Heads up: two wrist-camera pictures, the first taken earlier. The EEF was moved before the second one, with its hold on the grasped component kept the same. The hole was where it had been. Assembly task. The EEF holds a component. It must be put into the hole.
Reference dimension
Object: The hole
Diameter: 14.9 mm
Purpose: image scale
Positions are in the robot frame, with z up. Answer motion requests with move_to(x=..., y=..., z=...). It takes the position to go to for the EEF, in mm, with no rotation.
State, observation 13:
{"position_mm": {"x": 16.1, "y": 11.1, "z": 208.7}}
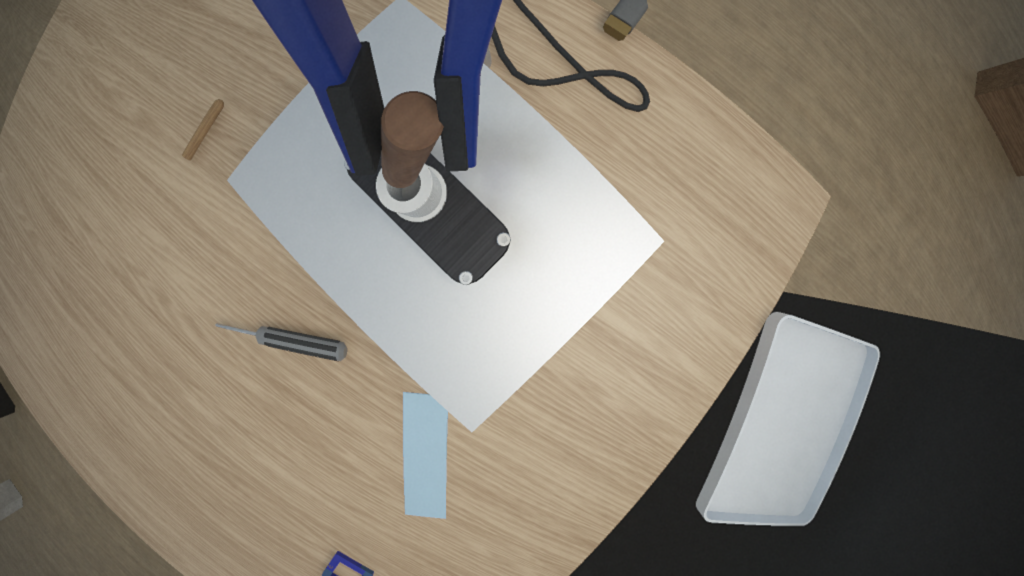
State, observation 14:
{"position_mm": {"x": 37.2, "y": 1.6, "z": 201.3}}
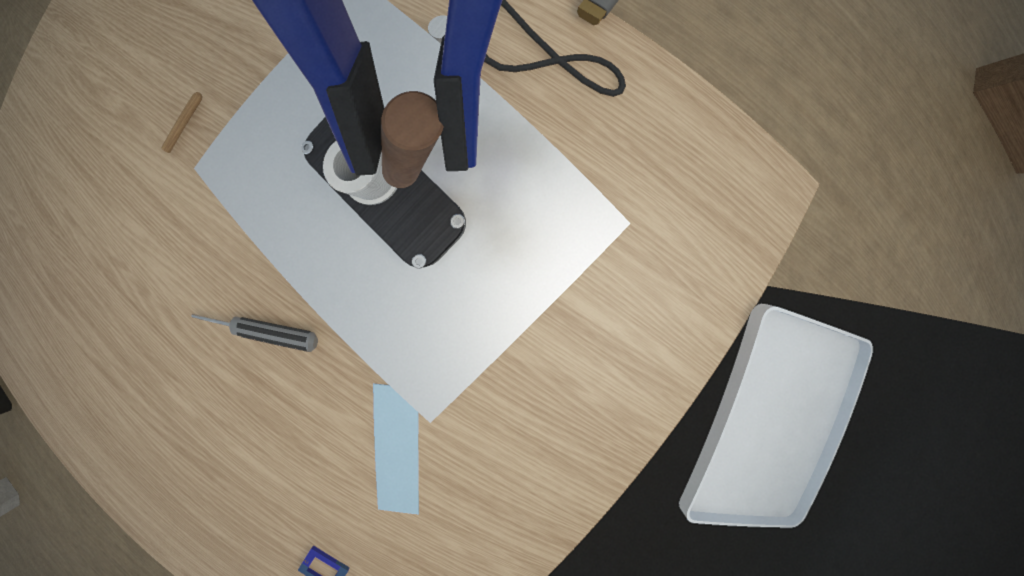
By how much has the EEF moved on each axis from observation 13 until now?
{"x": 21.1, "y": -9.5, "z": -7.4}
